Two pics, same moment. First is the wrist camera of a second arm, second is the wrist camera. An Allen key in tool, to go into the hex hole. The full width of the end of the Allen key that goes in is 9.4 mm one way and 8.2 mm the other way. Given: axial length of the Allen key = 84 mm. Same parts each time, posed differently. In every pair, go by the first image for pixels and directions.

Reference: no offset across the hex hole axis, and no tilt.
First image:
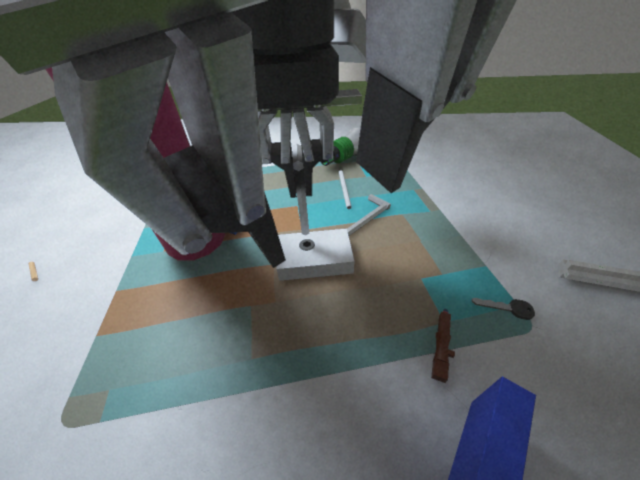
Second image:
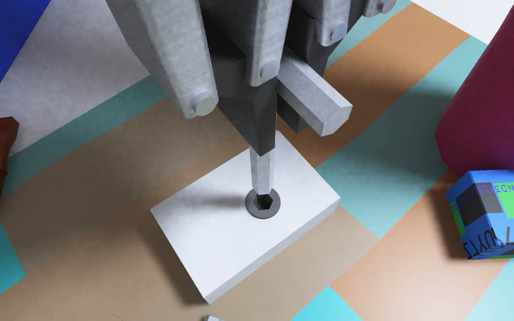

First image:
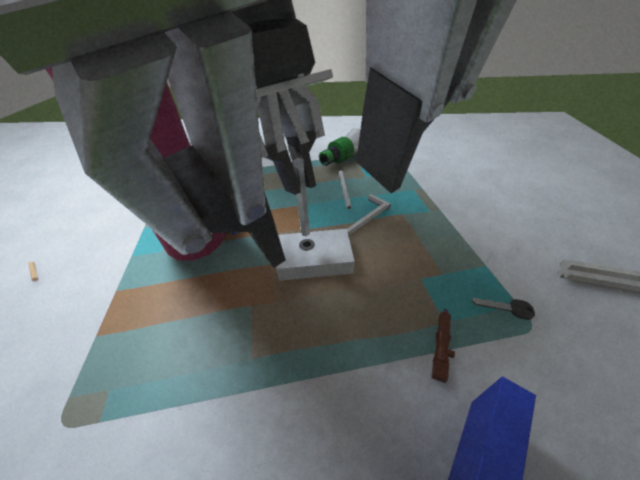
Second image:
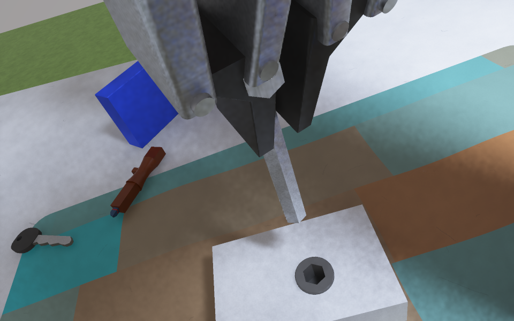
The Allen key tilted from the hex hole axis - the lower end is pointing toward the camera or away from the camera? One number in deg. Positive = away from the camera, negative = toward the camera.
2
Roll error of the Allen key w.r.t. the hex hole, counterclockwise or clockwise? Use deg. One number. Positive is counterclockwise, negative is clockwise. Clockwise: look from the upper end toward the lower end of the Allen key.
7
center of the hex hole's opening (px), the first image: [306, 244]
